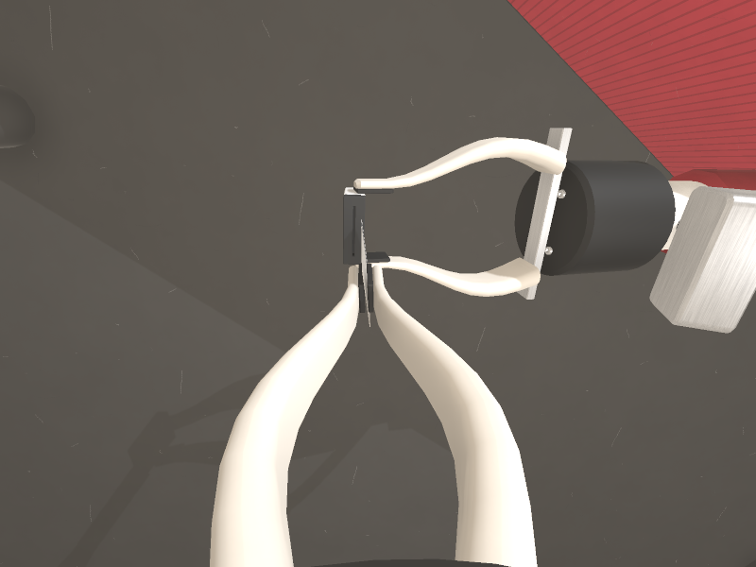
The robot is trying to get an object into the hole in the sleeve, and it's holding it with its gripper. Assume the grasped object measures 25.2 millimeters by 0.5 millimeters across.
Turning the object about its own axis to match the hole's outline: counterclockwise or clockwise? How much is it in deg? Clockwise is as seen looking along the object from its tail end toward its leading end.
8° clockwise
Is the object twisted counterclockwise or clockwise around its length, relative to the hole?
Counterclockwise
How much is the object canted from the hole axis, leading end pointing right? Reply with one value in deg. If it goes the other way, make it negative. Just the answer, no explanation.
0
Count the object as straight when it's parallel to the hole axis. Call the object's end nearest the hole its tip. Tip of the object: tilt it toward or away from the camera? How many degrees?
Away, 5°
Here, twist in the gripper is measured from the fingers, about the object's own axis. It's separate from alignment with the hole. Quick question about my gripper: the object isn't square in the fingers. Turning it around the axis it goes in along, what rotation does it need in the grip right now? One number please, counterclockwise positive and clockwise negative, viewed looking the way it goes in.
-5°
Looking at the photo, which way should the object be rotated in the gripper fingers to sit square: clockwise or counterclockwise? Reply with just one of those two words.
clockwise
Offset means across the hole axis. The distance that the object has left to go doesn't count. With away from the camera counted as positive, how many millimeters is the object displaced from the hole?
5.8 mm
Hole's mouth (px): x=353, y=231
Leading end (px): x=364, y=243
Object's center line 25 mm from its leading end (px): x=365, y=264
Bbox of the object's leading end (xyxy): [361, 220, 367, 264]
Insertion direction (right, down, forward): [-0.05, -0.40, 0.92]
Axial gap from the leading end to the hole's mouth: 1.1 mm
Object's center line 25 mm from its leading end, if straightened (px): x=365, y=259
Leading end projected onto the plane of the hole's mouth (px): x=364, y=242
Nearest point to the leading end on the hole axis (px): x=353, y=232
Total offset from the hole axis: 7.9 mm
